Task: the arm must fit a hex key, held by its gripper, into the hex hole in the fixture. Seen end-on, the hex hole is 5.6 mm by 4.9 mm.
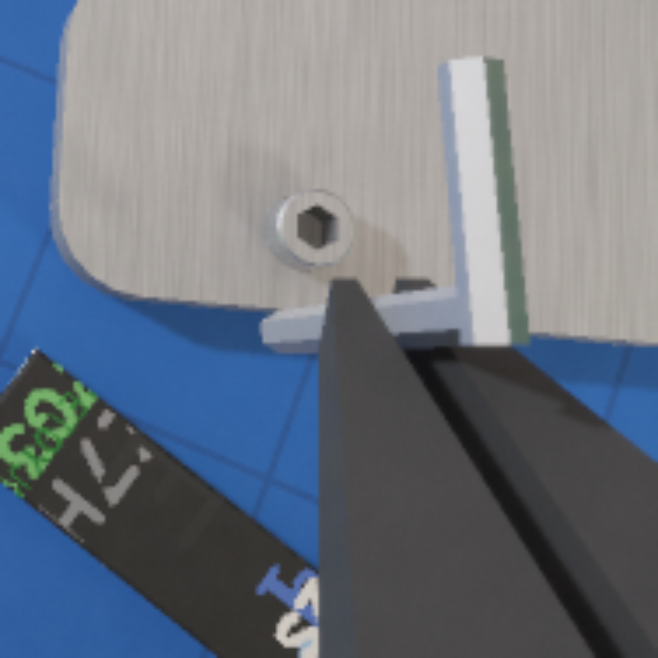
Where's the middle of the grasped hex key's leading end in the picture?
(279, 332)

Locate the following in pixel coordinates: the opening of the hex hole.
(317, 227)

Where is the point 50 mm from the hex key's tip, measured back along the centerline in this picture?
(463, 314)

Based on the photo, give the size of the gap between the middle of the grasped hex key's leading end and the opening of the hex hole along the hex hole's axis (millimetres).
9 mm

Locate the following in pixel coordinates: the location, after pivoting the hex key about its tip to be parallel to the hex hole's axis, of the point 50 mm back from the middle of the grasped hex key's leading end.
(463, 314)

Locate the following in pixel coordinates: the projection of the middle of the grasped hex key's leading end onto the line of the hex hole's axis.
(341, 220)

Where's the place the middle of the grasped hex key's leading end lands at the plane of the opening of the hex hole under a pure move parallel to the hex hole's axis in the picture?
(258, 334)

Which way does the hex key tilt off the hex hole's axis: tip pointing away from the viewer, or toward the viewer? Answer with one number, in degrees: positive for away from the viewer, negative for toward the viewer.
0

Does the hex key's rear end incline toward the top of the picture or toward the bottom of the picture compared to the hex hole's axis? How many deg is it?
0°

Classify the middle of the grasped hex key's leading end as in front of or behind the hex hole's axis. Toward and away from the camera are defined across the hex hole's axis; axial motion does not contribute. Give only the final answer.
In front

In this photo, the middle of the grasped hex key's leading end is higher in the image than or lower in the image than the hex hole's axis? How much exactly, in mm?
Lower, 11 mm

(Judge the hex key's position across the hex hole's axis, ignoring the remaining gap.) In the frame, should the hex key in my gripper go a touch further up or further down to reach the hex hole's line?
up
